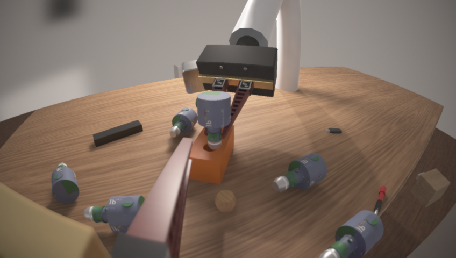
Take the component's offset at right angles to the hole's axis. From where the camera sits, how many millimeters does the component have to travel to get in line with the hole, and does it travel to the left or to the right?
5 mm, to the left
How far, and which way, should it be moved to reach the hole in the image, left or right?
5 mm left
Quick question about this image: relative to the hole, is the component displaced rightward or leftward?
It's displaced rightward.
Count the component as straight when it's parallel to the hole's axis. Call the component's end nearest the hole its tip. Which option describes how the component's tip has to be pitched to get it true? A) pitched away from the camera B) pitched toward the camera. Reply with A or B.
A
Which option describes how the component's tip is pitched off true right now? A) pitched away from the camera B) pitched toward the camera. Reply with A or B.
B
